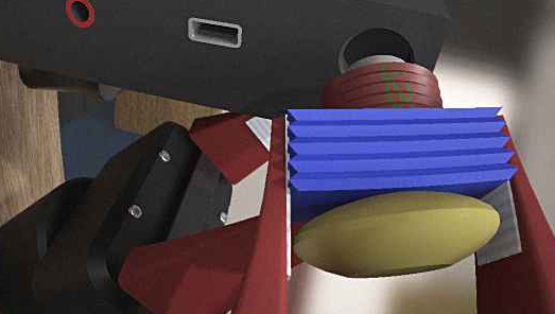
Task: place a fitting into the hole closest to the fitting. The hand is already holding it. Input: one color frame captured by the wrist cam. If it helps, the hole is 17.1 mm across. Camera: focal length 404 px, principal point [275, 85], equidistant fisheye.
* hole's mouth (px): [376, 62]
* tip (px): [376, 73]
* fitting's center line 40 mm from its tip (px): [397, 247]
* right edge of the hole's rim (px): [411, 60]
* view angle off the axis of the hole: 31 degrees
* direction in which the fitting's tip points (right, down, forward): [0.00, -0.85, 0.52]
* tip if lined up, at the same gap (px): [377, 73]
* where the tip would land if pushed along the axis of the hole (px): [376, 62]
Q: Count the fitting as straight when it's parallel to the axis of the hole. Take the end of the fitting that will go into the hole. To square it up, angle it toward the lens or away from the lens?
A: Away from the lens
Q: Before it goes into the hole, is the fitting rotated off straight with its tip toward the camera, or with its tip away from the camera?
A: It's rotated with its tip toward the camera.
